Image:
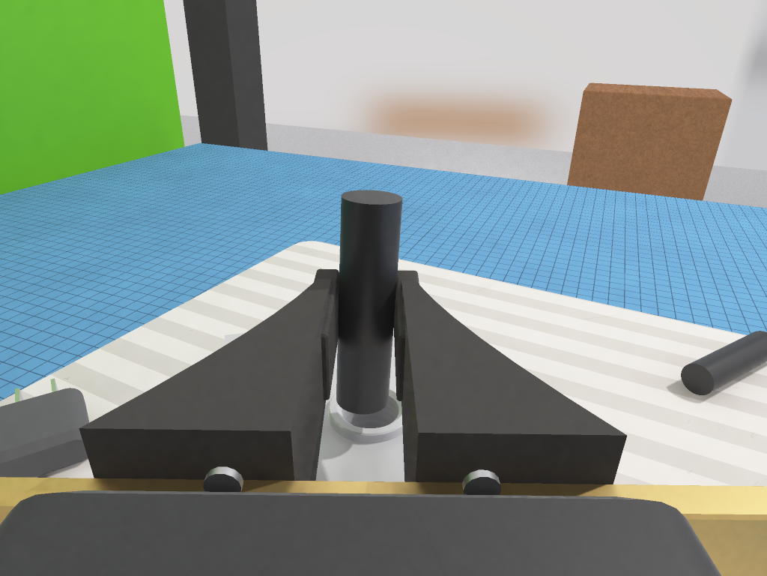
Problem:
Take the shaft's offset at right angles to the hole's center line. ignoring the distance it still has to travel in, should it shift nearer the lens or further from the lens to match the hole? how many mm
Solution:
further from the lens, 8 mm
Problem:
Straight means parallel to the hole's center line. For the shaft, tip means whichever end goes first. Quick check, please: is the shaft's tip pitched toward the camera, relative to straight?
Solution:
Yes
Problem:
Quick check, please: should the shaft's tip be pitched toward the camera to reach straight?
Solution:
No
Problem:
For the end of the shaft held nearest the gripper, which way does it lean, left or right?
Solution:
right
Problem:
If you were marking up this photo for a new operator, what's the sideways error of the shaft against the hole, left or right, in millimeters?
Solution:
Left, 2 mm
